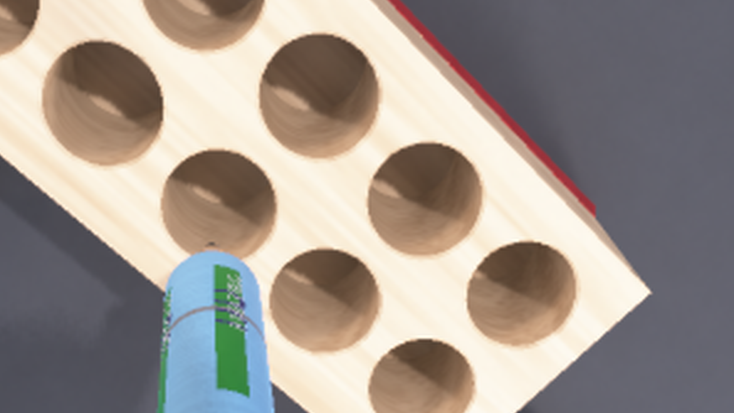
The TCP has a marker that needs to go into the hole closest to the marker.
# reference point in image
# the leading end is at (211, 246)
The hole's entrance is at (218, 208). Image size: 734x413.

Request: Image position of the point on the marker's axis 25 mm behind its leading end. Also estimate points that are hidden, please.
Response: (213, 295)
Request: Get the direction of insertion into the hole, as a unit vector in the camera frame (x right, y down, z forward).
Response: [-0.03, -0.51, 0.86]
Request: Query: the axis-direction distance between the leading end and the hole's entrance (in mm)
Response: 26.0
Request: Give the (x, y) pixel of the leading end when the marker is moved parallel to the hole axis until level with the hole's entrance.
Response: (217, 206)
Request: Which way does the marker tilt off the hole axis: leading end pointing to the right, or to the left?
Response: Left
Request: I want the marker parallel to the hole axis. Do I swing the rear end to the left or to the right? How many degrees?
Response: 3 degrees left
